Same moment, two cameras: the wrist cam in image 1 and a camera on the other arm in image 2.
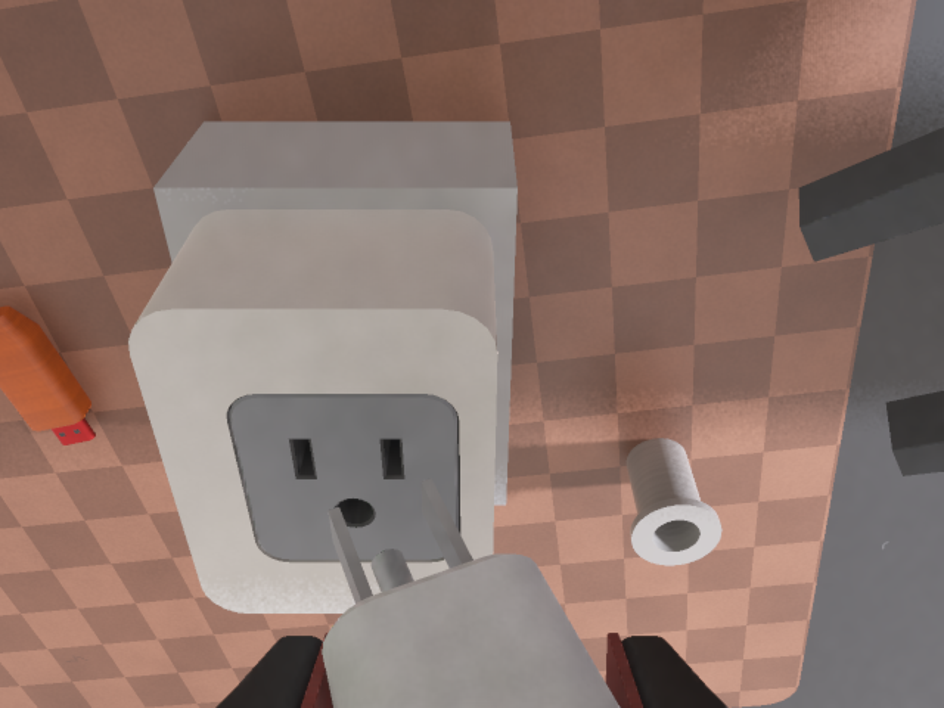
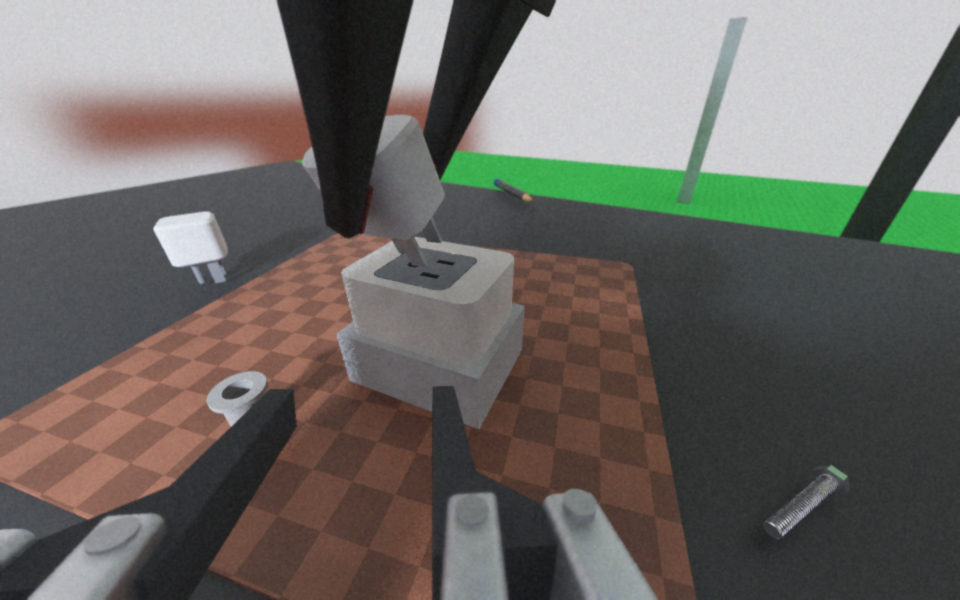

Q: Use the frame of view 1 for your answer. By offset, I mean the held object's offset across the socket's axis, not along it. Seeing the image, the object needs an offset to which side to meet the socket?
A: The left
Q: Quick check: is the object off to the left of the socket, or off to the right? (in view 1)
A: It's off to the right.
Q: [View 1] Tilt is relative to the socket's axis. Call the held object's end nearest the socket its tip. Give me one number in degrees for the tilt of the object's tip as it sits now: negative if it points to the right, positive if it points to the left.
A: +24°
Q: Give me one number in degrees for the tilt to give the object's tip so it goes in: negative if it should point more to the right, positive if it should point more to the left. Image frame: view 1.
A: -24°
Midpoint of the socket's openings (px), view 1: (351, 485)
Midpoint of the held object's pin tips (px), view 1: (383, 531)
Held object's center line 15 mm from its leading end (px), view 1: (421, 621)
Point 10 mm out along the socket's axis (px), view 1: (342, 538)
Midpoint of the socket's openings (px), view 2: (427, 266)
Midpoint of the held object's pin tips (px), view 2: (416, 252)
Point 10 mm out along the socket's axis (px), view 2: (424, 243)
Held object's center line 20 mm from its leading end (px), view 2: (395, 210)
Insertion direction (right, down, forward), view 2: [0.01, 0.85, 0.52]
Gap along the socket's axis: 8.5 mm
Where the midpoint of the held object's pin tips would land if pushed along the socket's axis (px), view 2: (419, 271)
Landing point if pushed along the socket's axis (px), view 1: (388, 487)
